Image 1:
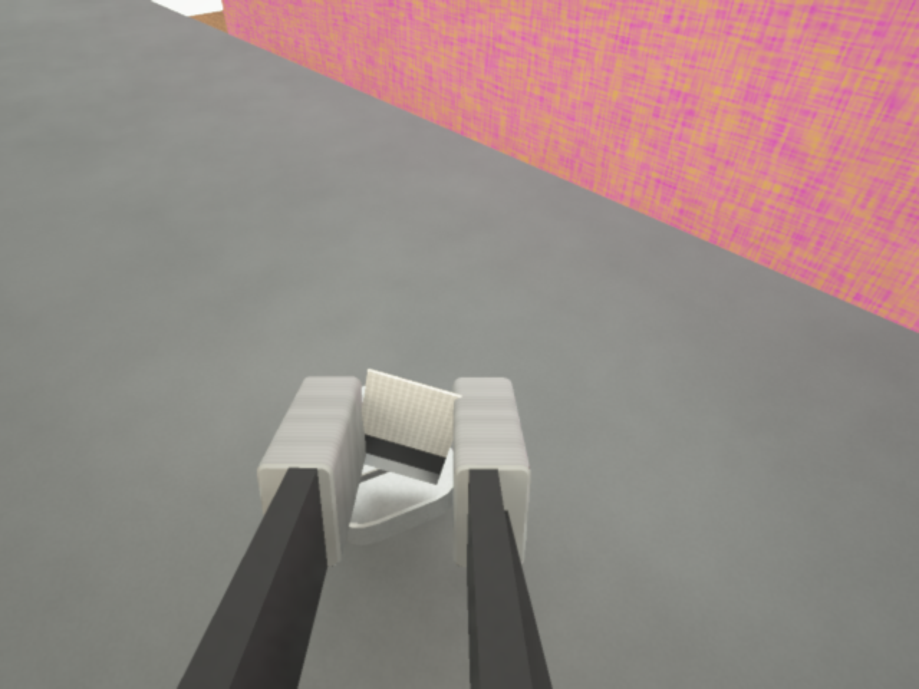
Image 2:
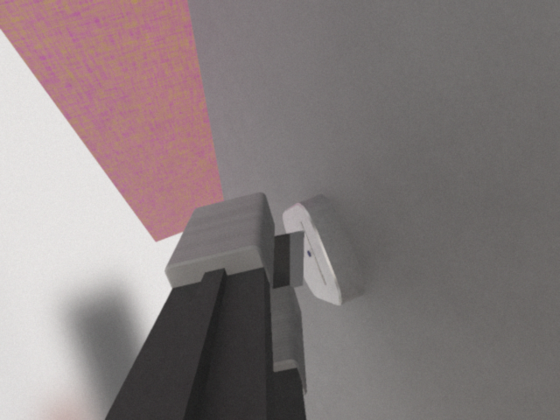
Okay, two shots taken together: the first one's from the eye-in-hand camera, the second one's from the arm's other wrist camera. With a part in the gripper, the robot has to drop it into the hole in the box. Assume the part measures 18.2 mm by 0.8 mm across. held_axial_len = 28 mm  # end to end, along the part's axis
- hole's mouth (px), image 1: (389, 467)
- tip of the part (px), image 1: (395, 471)
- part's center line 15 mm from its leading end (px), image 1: (406, 428)
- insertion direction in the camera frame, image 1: [-0.01, 0.74, 0.68]
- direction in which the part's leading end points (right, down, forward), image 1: [-0.20, 0.71, 0.67]
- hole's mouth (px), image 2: (313, 253)
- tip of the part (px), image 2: (303, 258)
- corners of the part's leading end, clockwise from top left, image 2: (303, 230), (304, 231), (303, 285), (302, 283)
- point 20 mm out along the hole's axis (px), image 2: (248, 280)
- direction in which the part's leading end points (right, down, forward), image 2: [0.94, -0.17, 0.29]
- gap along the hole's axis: 4 mm
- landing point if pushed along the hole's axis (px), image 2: (316, 253)
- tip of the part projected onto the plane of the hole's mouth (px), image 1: (396, 483)

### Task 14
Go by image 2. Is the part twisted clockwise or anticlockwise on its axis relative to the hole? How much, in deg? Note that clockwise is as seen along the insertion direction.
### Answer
36° clockwise

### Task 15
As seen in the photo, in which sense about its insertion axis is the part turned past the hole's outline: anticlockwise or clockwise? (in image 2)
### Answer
clockwise

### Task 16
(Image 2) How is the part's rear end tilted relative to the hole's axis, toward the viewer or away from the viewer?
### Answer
toward

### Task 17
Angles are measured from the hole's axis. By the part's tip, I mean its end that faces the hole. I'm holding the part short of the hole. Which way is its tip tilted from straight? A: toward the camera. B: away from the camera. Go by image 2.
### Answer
B

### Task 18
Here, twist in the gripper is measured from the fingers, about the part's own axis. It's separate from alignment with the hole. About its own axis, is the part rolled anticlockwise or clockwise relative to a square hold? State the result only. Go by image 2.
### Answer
clockwise

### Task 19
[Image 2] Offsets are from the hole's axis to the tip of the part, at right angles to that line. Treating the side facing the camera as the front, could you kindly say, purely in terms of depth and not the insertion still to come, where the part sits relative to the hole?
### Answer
In front of it

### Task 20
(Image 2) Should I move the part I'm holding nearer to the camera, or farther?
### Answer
I should move it farther.

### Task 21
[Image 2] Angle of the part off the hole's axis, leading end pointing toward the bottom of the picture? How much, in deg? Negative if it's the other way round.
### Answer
9

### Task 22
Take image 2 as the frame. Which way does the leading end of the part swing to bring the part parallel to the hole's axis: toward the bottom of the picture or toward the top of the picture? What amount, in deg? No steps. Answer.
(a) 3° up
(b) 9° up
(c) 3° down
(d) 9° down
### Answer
b

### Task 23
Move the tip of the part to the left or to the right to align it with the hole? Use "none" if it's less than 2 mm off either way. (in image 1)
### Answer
none

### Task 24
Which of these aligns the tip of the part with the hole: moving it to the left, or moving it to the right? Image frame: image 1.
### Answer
left
